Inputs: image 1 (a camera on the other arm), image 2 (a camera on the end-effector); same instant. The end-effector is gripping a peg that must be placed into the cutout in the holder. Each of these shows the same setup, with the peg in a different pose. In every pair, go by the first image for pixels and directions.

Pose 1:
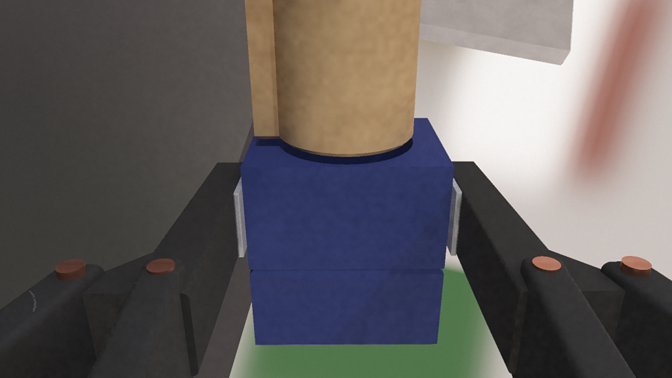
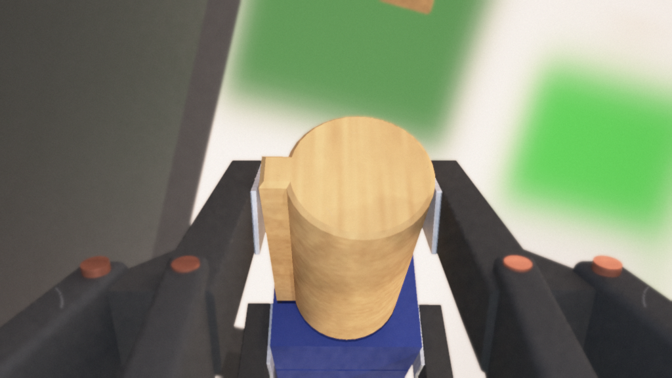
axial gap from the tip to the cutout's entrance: 2 mm

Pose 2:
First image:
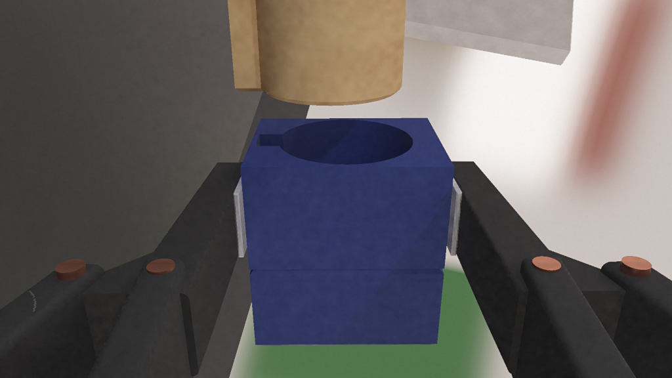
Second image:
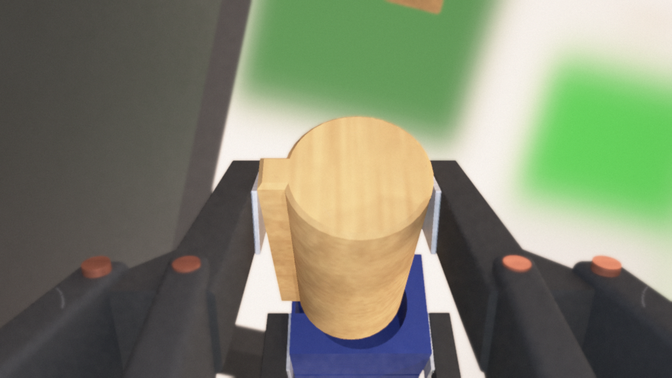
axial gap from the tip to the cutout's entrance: 15 mm

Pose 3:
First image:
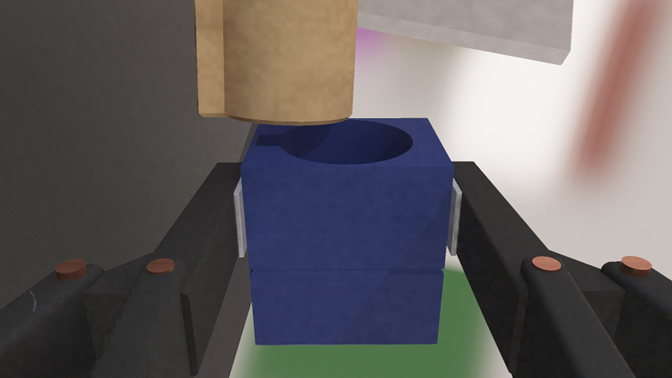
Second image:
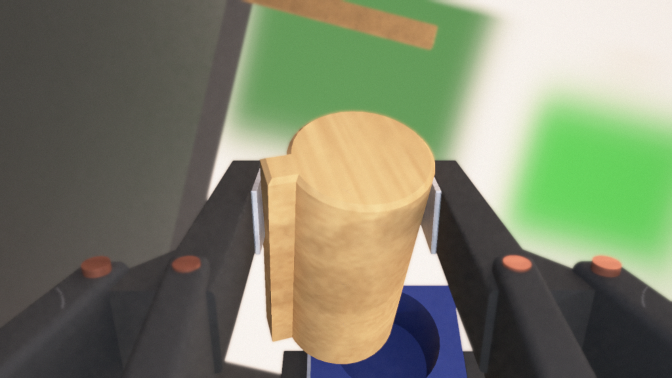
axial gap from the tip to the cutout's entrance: 5 mm
